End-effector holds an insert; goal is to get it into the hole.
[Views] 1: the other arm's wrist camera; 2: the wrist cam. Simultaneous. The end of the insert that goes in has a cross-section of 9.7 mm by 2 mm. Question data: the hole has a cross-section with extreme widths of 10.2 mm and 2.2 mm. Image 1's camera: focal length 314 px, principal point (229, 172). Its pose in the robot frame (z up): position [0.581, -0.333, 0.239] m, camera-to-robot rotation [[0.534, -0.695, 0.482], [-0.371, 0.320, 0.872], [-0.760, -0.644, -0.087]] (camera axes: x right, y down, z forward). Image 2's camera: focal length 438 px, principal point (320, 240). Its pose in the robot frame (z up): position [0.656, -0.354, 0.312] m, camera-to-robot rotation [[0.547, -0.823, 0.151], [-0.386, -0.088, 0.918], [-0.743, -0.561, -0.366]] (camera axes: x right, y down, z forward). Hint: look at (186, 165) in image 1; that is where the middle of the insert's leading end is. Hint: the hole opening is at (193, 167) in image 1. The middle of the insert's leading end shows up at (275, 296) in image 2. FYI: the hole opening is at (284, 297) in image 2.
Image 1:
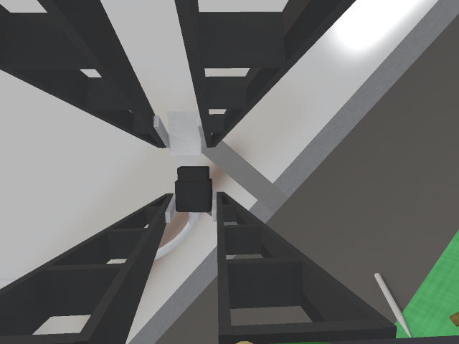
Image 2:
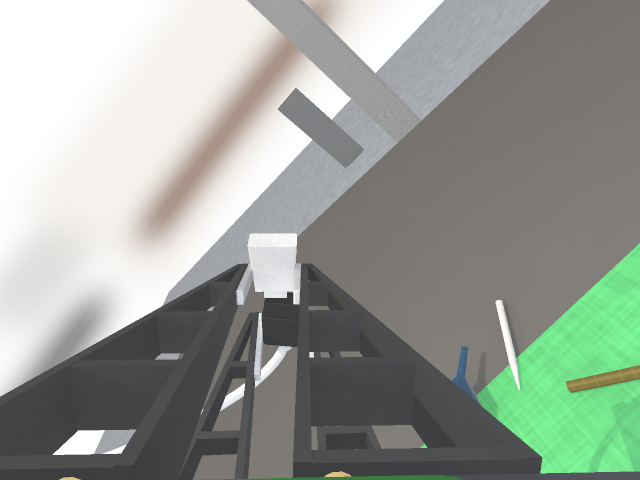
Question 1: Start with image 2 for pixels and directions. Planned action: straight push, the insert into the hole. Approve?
Not yet. Turn the insert 7 degrees clockwise, as seen from its back end. Move the insert 3.6 mm right. Then slide it straight in.
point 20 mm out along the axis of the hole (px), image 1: (192, 130)
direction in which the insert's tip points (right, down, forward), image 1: [0.01, 0.99, 0.15]
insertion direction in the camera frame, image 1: [0.01, 0.99, 0.15]
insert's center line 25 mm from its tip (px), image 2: (273, 248)
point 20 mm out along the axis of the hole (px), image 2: (282, 260)
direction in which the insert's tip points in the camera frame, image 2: [-0.01, 0.83, 0.55]
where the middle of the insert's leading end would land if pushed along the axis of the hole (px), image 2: (275, 297)
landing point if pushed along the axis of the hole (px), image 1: (186, 167)
